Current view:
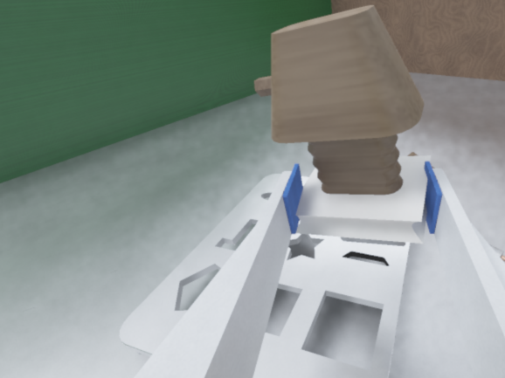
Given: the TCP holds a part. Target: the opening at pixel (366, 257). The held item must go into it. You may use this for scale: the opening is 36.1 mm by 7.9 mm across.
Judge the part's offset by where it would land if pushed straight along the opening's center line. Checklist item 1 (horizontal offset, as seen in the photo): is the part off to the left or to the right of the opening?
Right

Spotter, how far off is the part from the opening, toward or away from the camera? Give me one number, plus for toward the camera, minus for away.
+33 mm

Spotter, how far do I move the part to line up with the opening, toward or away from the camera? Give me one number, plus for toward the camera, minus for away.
-33 mm

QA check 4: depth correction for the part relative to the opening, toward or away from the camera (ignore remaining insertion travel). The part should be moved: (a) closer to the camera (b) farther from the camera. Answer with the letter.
b

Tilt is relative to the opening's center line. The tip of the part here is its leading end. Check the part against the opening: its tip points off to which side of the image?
Right

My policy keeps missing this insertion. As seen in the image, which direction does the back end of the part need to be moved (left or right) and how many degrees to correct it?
Right, 10 degrees

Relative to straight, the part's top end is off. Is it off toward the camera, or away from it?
toward
